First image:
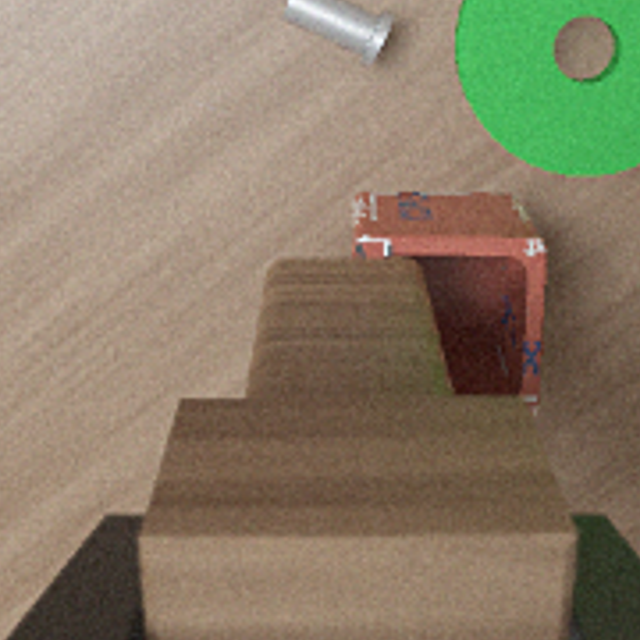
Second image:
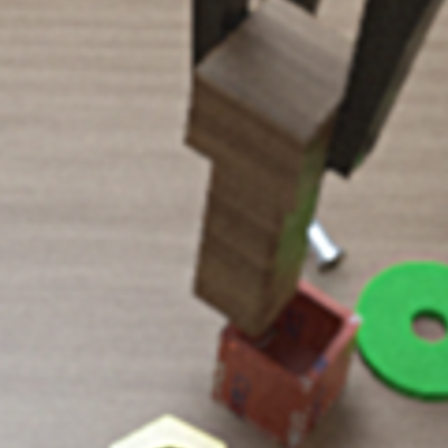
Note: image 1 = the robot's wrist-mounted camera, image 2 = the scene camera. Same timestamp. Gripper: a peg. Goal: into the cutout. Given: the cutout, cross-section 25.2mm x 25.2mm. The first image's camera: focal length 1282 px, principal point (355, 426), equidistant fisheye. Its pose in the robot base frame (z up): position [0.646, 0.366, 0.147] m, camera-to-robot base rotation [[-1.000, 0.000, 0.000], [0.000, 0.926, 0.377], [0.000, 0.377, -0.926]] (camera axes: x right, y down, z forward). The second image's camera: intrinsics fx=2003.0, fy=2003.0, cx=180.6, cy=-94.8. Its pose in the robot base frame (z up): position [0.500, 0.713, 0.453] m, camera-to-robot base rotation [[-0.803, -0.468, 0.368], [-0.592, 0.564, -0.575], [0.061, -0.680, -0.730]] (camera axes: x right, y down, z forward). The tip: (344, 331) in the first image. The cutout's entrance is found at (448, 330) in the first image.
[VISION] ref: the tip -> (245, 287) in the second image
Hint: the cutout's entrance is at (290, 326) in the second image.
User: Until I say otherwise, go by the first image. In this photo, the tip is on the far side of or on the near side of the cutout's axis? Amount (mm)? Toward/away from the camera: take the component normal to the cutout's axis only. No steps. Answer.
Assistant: Near side, 2.6 mm
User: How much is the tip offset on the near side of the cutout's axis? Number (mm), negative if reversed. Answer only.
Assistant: 2.6
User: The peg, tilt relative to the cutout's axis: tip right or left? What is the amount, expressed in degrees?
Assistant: Left, 1°
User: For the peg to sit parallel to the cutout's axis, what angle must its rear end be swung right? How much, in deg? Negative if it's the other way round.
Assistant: -1
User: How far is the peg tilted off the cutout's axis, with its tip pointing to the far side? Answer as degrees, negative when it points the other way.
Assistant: 0
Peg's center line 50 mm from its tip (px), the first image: (349, 456)
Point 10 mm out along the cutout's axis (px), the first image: (452, 350)
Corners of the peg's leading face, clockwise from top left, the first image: (269, 260), (419, 259), (417, 399), (272, 400)
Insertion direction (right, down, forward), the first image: [0.00, -0.38, 0.93]
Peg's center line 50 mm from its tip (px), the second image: (264, 190)
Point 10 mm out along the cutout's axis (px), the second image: (294, 308)
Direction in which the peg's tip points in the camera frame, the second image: [-0.08, 0.67, 0.74]
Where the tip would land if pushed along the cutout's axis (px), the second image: (244, 293)
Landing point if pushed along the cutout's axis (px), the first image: (344, 325)
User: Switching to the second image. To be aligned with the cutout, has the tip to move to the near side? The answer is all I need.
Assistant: Yes
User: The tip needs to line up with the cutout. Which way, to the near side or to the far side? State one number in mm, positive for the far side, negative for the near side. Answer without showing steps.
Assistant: -8.1
